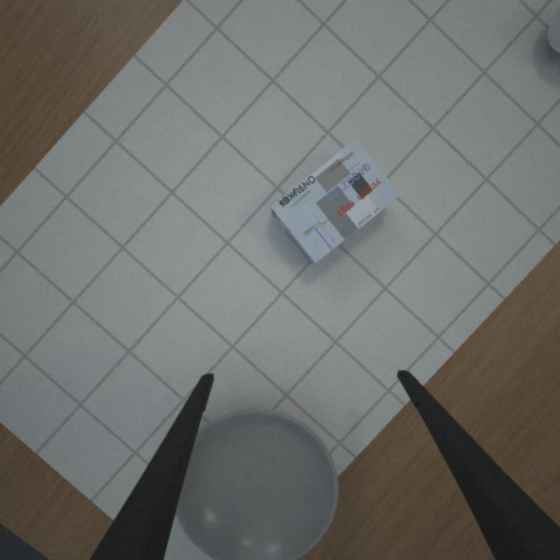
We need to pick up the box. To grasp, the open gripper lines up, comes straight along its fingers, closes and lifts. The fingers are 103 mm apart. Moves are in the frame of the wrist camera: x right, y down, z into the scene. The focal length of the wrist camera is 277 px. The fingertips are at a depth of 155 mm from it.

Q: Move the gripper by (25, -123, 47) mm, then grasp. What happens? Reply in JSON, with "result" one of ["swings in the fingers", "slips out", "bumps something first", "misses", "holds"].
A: {"result": "slips out"}

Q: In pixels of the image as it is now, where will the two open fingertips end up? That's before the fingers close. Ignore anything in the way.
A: (263, 184) and (404, 183)

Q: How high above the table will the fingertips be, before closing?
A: 19 mm

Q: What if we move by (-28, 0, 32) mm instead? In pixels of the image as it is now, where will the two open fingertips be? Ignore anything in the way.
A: (183, 359) and (335, 357)

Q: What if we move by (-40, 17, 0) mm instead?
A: (143, 406) and (327, 402)

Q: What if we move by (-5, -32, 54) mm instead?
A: (224, 308) and (360, 306)

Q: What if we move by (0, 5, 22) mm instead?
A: (222, 371) and (382, 368)
